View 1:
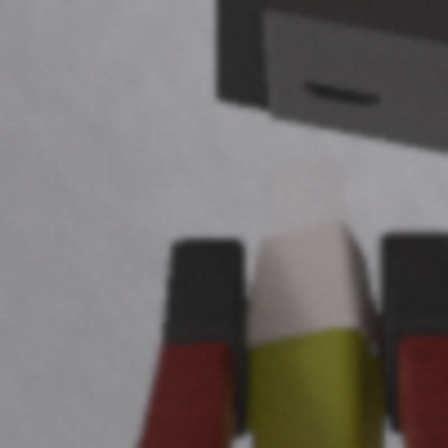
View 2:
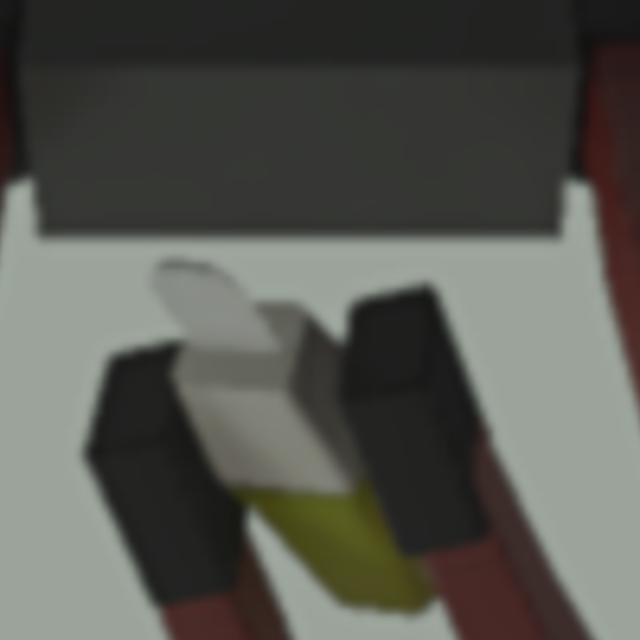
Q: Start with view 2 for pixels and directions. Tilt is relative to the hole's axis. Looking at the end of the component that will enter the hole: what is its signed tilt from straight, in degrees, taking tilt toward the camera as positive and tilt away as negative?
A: 5.4°

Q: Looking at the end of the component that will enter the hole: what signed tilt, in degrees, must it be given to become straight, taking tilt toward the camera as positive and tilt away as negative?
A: -5.4°

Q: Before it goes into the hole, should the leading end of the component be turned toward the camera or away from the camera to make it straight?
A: away

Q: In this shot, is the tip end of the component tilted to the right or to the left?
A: It's tilted to the left.
